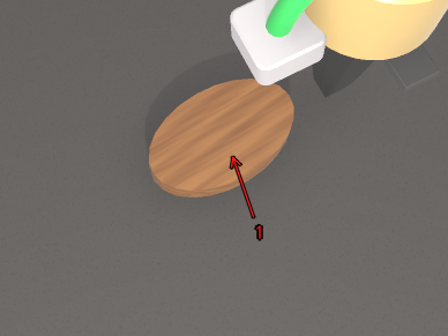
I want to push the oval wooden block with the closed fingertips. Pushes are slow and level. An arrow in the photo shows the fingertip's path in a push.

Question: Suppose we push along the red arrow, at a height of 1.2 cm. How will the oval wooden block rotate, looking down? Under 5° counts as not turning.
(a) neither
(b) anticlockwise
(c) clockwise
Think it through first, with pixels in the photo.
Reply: The push goes from (253, 216) to (232, 157).
In the photo, it goes mostly up.
The center of mass is at (221, 137).
The push's line passes through the center of mass.
Pushing up, through the center of mass, slides it with almost no turn.
Answer: a
